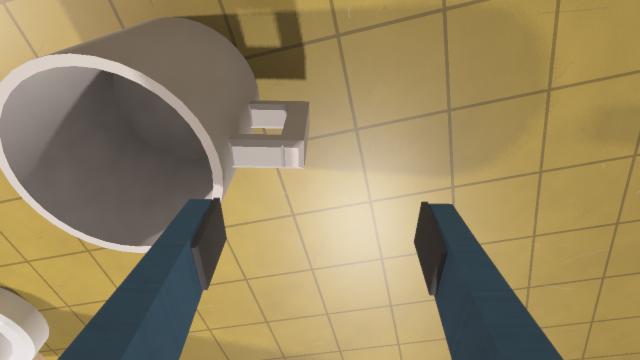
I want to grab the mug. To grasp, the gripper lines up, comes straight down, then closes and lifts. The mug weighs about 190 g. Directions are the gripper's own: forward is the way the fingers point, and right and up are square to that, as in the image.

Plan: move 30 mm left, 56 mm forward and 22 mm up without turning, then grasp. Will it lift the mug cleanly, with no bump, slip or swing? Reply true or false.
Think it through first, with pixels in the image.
Open fingertips: [180, 97] and [326, 99]
Their height above the table: 35 mm
Way in: clear.
The fingers overlap it by 42 mm from their tips.
Width at the pads: 37 mm
Once gripped, the pads press on it about 10° from head-on.
Weight: about 190 g
Center of mass: [175, 120], 37 mm horizontally from the middle of where it's gripped
The pads can hold that.
Answer: true

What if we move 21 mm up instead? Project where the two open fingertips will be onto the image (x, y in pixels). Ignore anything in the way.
[214, 161] and [427, 165]

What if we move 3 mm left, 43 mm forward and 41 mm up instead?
[228, 57] and [400, 59]
